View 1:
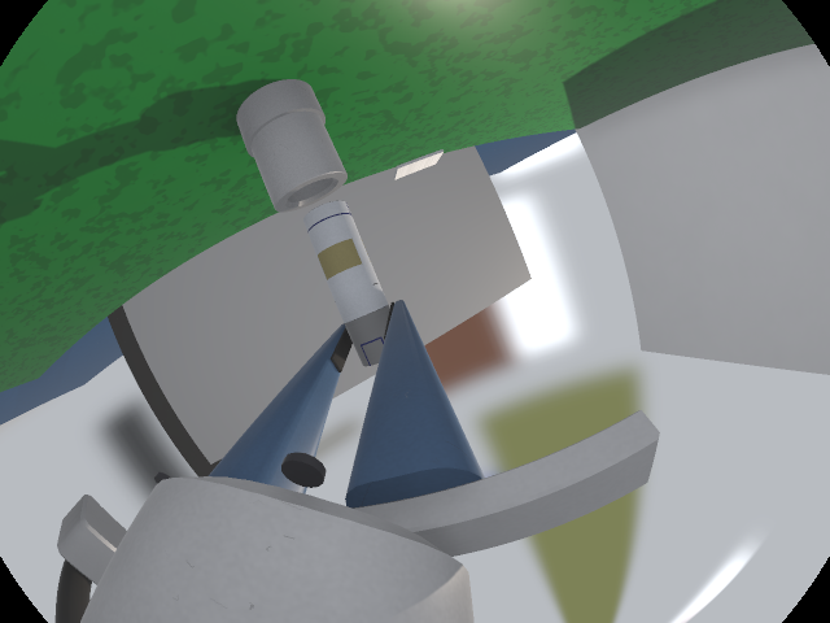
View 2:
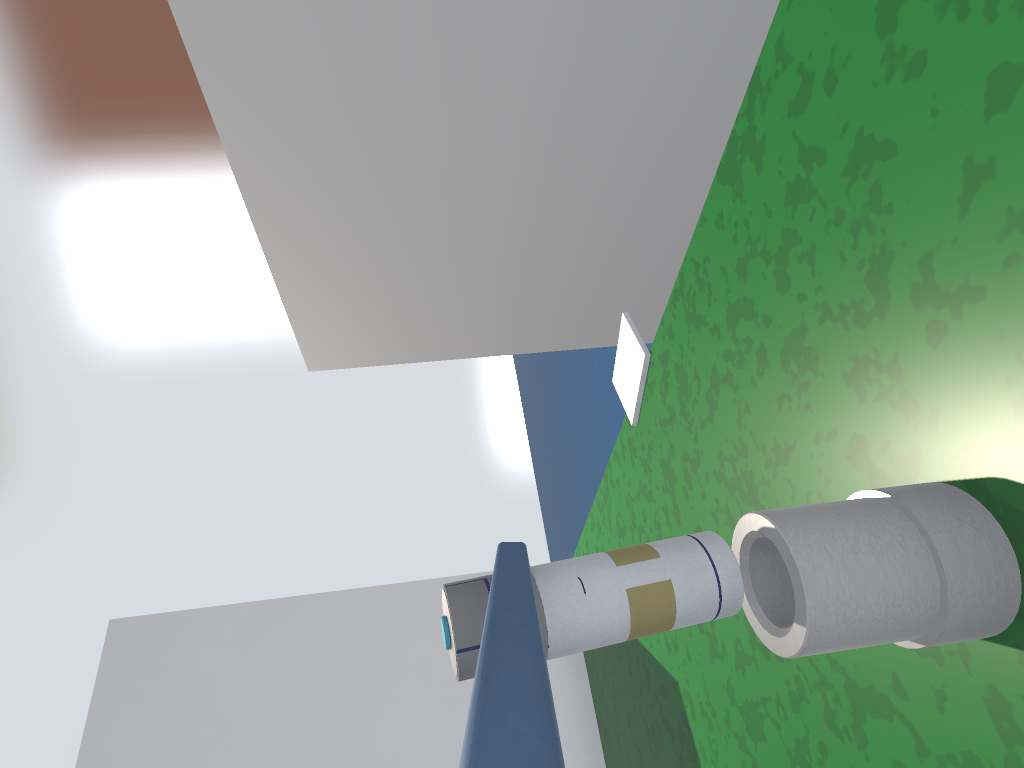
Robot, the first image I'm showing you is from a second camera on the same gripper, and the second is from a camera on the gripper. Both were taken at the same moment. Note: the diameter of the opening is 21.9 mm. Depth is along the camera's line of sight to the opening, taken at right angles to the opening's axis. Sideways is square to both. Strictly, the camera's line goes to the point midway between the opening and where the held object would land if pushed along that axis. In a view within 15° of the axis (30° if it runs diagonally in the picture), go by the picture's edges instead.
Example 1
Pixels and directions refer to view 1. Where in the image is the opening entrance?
[311, 193]

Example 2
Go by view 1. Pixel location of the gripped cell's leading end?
[325, 211]

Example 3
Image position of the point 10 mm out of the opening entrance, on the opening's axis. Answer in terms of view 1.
[320, 212]

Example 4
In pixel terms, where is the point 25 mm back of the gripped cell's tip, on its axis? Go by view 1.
[344, 261]

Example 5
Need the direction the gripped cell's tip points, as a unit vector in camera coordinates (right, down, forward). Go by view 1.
[-0.38, -0.92, -0.08]

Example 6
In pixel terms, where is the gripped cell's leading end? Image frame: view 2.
[719, 572]

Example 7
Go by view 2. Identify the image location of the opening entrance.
[764, 582]

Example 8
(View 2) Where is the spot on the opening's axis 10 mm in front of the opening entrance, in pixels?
[726, 587]

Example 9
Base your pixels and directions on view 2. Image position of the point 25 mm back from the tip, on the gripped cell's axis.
[630, 592]

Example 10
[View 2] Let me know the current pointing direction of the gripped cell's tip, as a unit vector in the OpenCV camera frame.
[0.96, -0.12, 0.24]

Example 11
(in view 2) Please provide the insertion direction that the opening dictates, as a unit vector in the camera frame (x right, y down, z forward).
[0.99, -0.09, 0.12]

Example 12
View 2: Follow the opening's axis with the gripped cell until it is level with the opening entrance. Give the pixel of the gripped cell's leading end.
[753, 567]

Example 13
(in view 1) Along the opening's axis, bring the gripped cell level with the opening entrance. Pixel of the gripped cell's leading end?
[317, 194]

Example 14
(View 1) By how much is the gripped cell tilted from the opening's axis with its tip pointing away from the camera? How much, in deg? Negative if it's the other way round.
6

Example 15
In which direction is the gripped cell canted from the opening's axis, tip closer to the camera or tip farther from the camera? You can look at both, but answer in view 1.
farther

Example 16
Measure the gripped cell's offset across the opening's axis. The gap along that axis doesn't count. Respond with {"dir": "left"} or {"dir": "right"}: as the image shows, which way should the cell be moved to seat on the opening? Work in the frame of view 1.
{"dir": "left"}

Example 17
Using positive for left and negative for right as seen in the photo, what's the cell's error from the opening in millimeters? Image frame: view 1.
-2 mm

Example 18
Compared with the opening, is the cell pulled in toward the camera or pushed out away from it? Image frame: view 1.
Pushed out

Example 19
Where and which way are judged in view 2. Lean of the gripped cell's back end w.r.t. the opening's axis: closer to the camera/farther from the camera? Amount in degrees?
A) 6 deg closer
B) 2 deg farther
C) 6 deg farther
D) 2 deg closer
A

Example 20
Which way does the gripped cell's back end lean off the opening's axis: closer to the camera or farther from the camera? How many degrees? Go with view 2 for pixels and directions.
6 deg closer
